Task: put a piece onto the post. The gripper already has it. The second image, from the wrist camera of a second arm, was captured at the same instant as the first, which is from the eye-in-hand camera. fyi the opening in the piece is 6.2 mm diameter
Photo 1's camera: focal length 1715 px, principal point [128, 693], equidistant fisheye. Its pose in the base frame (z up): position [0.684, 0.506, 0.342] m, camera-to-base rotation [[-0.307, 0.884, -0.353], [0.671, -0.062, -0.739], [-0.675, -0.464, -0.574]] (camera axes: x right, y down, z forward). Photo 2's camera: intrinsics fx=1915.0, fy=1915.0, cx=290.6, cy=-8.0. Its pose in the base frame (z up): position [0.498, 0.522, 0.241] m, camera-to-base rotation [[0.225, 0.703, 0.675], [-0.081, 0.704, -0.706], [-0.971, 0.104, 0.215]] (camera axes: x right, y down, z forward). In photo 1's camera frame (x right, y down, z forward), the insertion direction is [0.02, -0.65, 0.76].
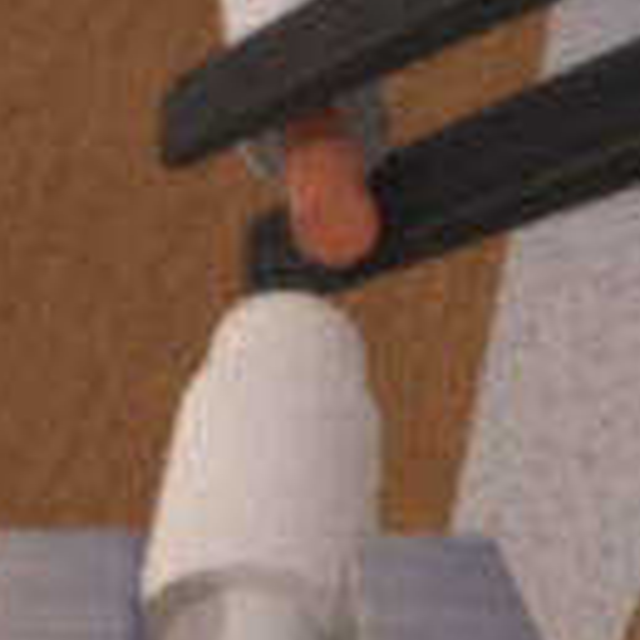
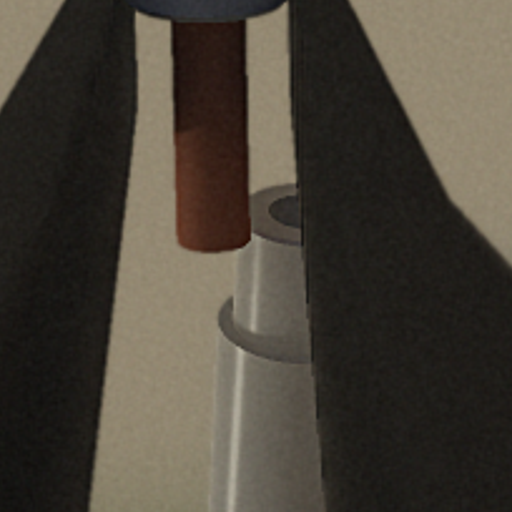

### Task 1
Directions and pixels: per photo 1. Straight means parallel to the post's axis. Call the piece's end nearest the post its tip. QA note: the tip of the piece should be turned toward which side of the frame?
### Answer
Left
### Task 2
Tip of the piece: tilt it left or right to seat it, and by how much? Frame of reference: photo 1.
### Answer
Left by 7°
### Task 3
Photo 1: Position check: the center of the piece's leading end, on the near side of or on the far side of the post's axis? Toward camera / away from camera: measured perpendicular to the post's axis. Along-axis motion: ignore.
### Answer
far side
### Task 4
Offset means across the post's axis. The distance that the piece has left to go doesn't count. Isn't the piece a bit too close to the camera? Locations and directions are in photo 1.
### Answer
No
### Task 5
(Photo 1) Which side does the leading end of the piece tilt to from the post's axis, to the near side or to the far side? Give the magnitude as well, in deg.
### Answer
1° to the far side
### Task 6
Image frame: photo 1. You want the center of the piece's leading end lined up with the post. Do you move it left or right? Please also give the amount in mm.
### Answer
5 mm right
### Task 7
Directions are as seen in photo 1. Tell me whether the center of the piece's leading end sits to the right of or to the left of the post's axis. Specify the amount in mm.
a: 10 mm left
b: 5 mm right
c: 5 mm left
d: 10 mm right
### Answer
c
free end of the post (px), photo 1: [334, 227]
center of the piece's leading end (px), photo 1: [288, 358]
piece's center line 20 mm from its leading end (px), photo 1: [268, 510]
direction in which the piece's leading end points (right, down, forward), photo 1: [0.14, -0.65, 0.75]
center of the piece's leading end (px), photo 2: [306, 211]
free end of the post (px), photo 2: [213, 239]
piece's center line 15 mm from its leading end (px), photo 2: [296, 372]
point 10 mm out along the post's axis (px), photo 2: [216, 358]
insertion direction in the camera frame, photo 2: [-0.01, -0.97, -0.25]
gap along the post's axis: 1 mm
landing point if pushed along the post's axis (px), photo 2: [306, 202]
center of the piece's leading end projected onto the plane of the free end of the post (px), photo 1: [288, 352]
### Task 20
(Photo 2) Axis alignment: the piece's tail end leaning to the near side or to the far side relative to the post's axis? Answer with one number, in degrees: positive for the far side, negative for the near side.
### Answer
6
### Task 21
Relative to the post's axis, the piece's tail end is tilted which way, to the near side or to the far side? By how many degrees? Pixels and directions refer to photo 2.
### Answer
6° to the far side
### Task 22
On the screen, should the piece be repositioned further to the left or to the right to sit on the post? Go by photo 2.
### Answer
It should be repositioned further to the left.
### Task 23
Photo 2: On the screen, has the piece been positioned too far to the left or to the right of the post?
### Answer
It has been positioned too far to the right.
